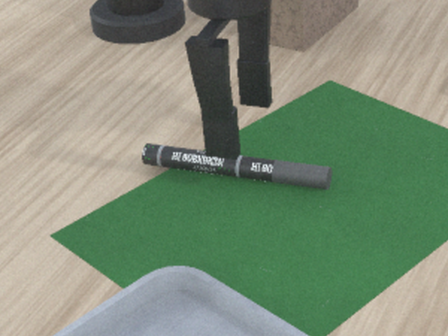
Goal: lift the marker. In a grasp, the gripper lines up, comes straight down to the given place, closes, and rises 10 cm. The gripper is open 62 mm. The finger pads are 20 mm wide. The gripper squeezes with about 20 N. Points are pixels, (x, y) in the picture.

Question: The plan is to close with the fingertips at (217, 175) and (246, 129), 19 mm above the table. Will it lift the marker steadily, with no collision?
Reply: No
